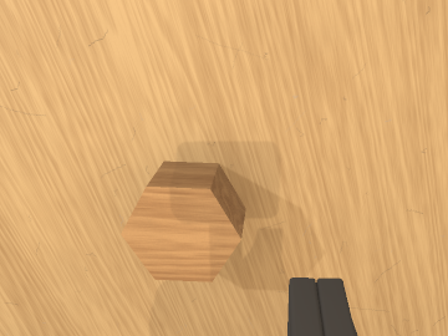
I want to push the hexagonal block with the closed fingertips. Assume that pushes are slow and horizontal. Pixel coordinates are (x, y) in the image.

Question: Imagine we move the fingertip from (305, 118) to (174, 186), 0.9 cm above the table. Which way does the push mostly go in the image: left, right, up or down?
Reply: left

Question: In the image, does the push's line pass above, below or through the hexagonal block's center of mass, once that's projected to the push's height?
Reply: Above it

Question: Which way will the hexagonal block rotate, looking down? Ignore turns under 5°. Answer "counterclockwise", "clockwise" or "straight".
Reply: counterclockwise
